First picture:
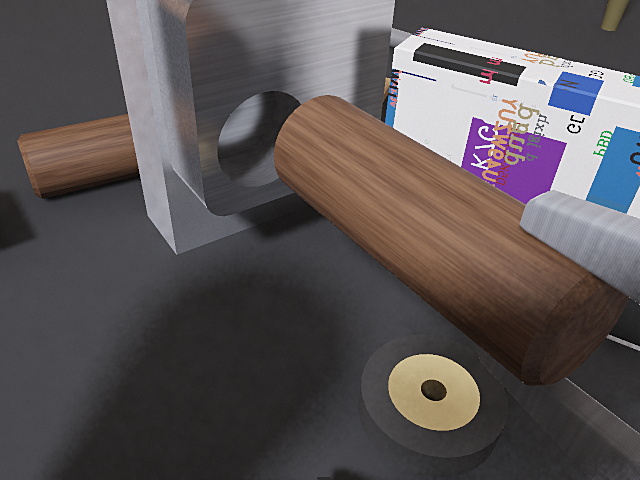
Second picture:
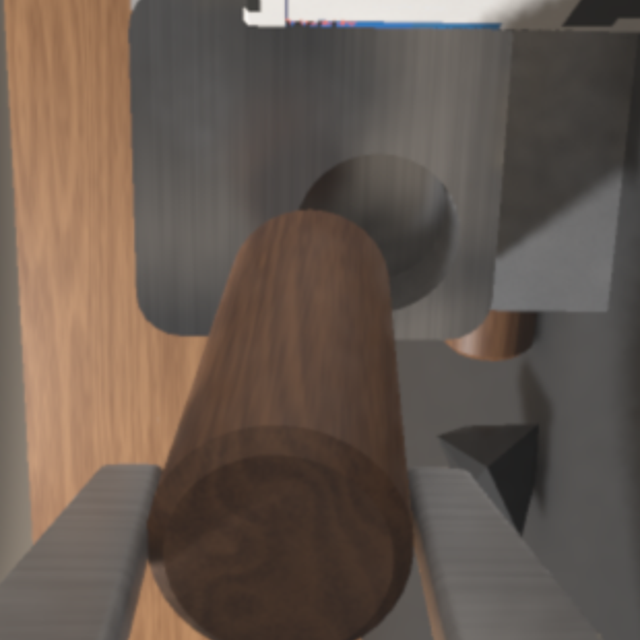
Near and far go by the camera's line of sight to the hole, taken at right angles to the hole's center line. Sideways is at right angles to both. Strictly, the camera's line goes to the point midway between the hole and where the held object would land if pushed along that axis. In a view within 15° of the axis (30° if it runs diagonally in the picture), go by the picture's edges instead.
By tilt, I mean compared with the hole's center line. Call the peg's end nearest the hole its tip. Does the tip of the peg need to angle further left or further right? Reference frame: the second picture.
Further left

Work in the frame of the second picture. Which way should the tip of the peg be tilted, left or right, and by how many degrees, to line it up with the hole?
Left, 3.0 degrees

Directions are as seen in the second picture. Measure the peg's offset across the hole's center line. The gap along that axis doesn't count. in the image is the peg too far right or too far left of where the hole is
too far left

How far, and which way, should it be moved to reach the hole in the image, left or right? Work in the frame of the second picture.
13 mm right
